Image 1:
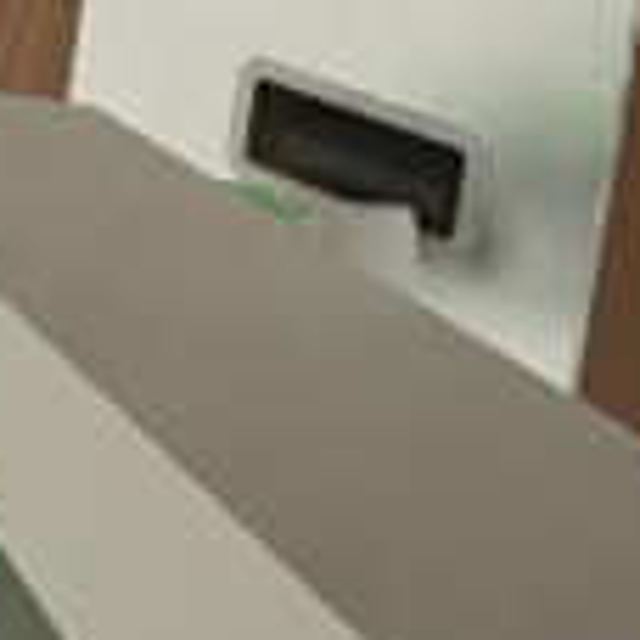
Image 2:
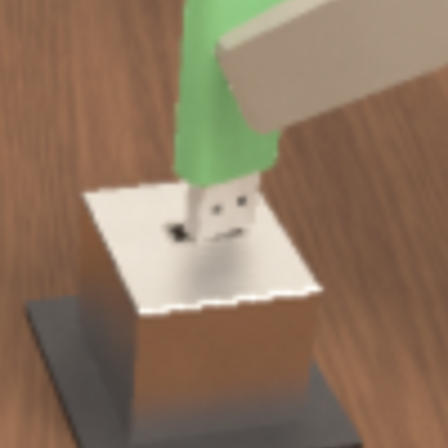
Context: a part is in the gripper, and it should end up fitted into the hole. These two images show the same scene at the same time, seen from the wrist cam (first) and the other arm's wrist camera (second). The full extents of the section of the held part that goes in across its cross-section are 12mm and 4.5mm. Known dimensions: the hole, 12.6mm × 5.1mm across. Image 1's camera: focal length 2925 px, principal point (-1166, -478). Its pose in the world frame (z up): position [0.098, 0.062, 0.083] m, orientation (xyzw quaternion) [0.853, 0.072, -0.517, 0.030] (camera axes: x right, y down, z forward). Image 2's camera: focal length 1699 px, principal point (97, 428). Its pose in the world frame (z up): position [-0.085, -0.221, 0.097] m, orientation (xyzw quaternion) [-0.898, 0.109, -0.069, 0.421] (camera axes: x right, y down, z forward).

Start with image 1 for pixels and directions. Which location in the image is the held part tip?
(315, 243)
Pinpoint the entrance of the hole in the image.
(351, 156)
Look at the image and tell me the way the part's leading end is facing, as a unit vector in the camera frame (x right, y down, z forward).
[0.89, 0.02, 0.46]
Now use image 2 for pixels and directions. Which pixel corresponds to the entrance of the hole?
(205, 230)
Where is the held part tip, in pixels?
(219, 227)
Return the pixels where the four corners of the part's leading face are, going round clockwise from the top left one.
(183, 230), (240, 212), (255, 224), (198, 243)
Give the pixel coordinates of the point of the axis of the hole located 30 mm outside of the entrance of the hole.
(219, 74)
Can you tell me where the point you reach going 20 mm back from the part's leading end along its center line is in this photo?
(228, 124)
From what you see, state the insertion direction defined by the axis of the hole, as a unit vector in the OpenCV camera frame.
[-0.03, 0.77, 0.64]
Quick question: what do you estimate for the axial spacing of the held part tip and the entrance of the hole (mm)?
3
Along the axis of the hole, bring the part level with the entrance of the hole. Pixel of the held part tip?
(217, 242)
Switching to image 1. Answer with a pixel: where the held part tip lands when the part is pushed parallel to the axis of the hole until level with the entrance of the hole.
(352, 237)
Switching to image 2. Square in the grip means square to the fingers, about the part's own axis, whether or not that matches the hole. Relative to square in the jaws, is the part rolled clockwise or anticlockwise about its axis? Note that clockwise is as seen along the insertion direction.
anticlockwise
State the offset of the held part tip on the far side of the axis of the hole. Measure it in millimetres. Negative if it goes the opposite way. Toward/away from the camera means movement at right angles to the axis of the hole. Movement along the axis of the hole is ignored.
-4
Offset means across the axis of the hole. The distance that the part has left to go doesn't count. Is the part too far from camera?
No
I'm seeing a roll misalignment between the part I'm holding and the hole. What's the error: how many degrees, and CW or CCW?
17° CCW
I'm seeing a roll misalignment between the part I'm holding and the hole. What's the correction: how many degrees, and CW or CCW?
17° CW
